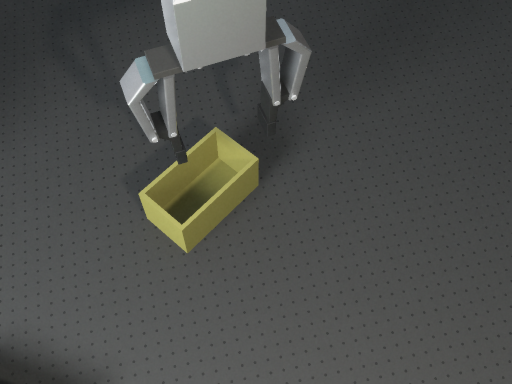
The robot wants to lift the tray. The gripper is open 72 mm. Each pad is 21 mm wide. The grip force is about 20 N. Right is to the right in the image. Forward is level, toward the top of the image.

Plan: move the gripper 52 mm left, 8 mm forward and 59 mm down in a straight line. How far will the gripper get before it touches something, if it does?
About 48 mm
